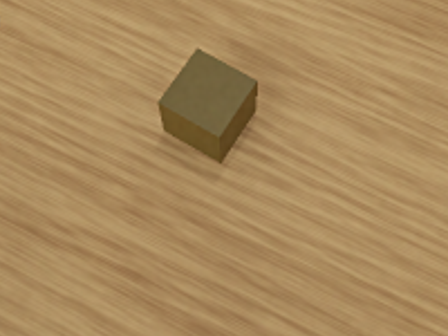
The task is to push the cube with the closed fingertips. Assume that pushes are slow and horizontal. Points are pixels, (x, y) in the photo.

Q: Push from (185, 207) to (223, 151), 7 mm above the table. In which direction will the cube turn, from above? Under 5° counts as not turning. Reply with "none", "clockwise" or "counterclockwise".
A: counterclockwise
